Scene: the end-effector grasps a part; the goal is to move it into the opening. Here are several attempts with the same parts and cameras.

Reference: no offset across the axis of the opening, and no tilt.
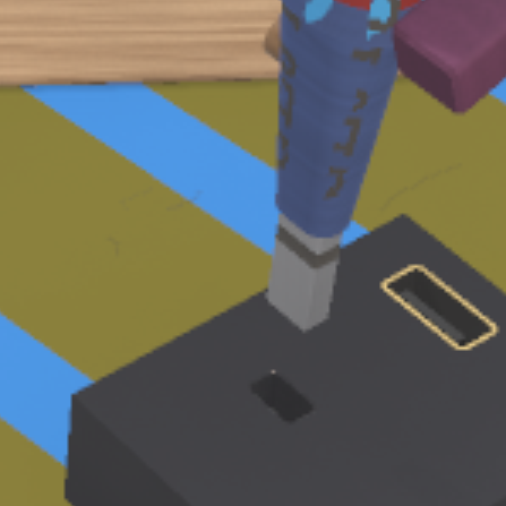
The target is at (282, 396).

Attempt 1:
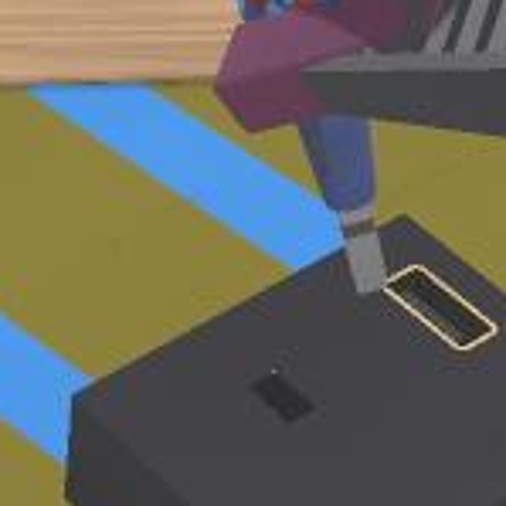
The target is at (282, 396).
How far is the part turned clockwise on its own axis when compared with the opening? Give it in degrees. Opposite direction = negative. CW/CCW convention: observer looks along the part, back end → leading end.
31.3
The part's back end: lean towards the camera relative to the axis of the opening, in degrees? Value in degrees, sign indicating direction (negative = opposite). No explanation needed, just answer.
7.3
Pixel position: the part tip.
(368, 270)
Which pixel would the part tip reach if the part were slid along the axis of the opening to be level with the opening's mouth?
(351, 357)

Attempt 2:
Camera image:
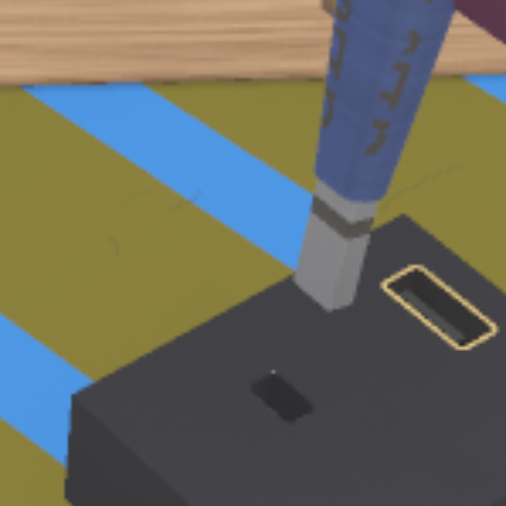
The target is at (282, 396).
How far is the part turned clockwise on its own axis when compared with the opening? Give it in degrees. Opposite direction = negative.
5.2
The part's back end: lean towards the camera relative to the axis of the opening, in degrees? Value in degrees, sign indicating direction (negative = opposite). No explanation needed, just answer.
-10.9
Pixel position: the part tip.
(322, 292)
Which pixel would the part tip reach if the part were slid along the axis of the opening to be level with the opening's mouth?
(306, 383)

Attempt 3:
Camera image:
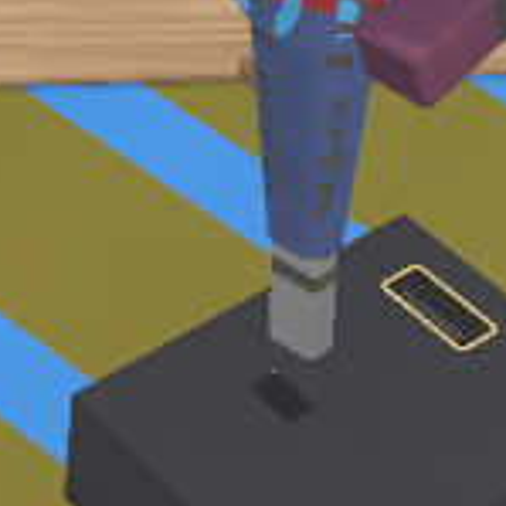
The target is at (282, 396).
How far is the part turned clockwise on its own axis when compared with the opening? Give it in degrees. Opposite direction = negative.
-4.4
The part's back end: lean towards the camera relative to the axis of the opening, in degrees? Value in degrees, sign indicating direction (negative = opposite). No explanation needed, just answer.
-5.1
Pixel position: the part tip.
(300, 342)
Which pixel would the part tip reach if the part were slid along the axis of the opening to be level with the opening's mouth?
(289, 406)

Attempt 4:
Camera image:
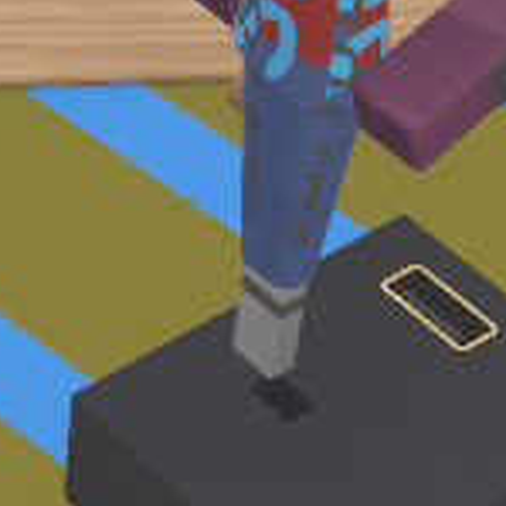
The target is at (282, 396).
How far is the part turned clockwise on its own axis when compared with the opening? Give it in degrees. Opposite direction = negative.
0.0
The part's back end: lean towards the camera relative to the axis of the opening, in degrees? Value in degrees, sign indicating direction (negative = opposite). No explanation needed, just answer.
0.0
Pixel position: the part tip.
(262, 356)
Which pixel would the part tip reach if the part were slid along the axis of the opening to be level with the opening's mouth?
(253, 414)

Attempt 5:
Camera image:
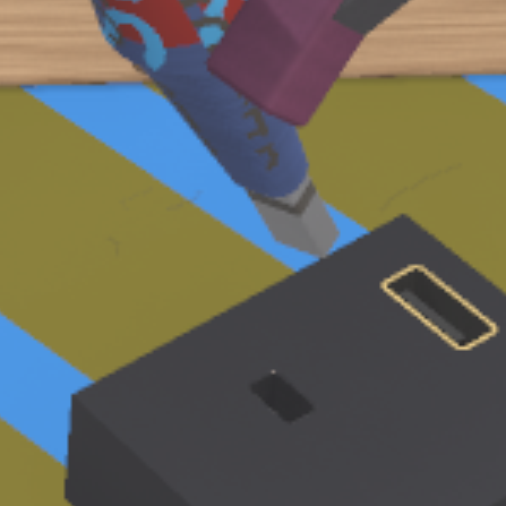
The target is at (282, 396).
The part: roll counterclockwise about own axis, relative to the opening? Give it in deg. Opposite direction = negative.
15.5
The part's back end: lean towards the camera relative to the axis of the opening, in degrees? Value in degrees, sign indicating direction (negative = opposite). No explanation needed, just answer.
19.6
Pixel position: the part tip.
(307, 237)
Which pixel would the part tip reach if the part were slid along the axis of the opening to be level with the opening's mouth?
(281, 396)

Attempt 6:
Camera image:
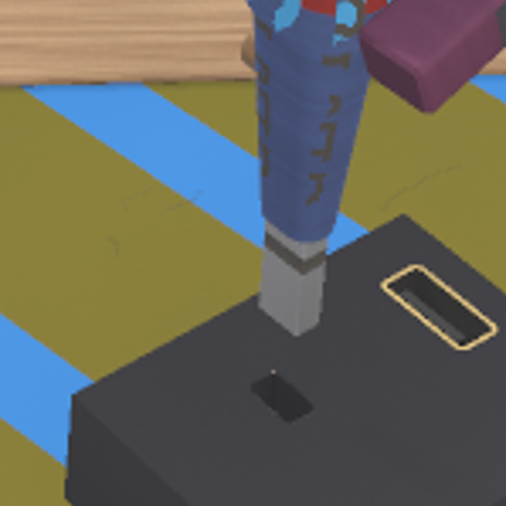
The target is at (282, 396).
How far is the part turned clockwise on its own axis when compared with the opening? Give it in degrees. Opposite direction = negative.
0.0
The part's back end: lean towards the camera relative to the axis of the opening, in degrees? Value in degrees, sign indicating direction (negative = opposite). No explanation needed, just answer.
-0.5
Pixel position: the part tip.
(288, 315)
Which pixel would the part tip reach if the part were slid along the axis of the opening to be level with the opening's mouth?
(278, 379)

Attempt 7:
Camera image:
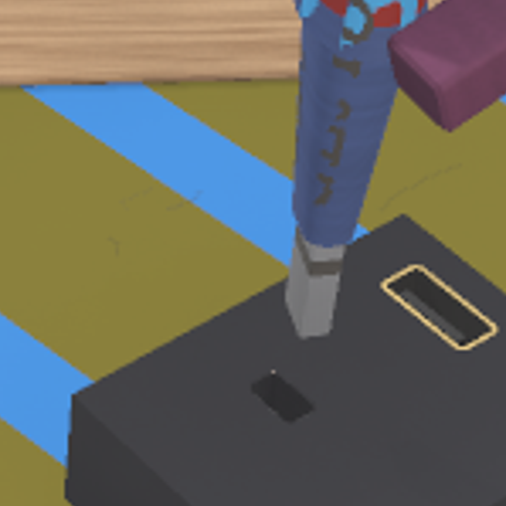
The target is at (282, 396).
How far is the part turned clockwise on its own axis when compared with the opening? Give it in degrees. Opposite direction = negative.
26.7
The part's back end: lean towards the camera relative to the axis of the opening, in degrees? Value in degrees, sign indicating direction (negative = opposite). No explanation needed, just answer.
0.0
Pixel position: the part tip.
(306, 316)
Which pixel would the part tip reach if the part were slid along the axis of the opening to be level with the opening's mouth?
(294, 390)
